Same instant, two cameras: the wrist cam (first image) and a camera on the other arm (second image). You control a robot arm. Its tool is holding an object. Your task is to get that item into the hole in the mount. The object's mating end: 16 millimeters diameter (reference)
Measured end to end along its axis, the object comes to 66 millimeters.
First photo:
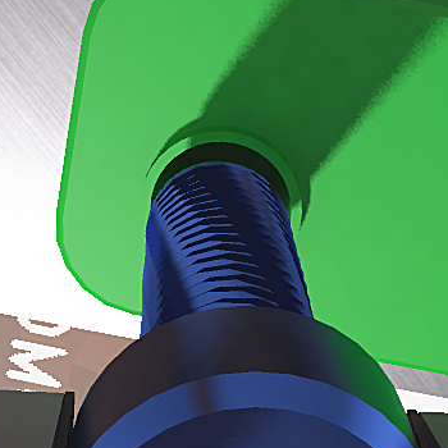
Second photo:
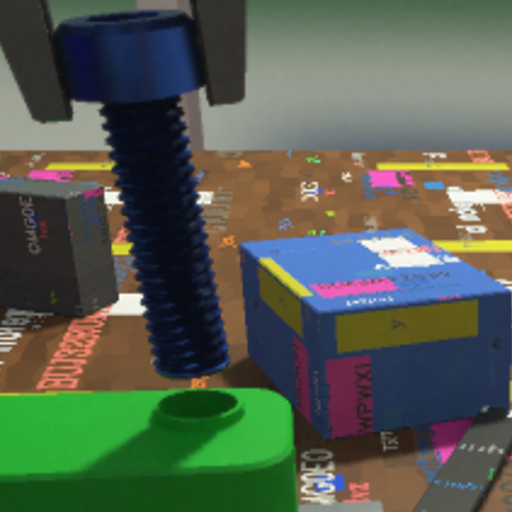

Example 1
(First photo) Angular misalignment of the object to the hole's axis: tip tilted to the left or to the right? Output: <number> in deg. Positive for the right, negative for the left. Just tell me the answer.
-5
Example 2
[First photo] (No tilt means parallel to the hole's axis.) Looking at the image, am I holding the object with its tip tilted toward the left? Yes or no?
Yes
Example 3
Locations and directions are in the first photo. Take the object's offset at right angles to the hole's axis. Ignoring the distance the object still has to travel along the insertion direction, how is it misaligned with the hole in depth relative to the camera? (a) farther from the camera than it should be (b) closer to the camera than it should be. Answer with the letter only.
b
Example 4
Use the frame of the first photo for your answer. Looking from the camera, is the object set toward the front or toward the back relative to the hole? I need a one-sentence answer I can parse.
It is set toward the front.
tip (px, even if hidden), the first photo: (217, 226)
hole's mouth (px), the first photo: (220, 210)
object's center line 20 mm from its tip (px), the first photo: (224, 292)
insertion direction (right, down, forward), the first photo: [0.01, -0.36, 0.93]
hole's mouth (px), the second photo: (197, 403)
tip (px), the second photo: (193, 366)
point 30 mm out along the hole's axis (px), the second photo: (181, 261)
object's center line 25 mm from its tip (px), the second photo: (169, 246)
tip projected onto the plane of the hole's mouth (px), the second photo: (197, 405)
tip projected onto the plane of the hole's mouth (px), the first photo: (221, 203)
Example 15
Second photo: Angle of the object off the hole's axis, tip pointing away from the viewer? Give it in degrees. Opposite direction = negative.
0
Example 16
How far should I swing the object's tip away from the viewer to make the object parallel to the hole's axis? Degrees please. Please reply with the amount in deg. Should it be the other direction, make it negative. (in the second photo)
0
